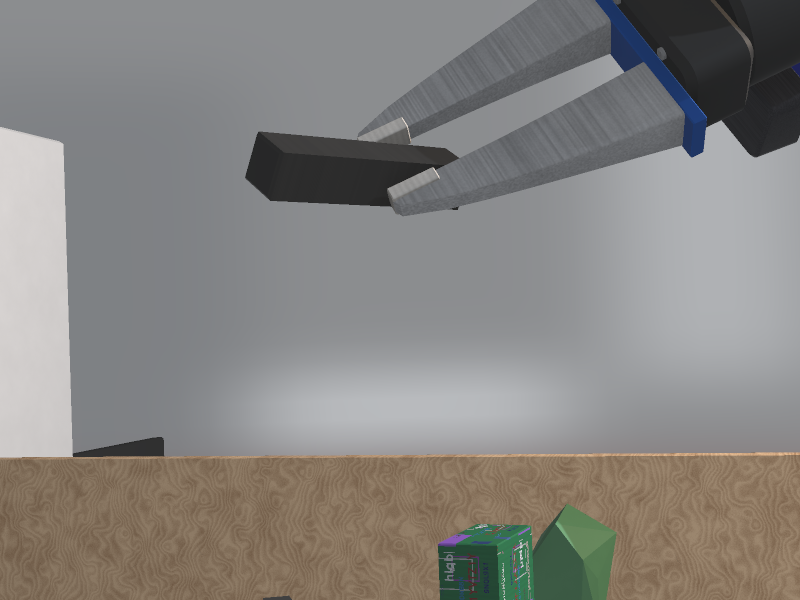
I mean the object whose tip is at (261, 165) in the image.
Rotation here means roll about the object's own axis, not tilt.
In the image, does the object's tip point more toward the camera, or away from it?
toward
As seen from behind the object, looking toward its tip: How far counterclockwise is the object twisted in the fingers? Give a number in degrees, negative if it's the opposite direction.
-19
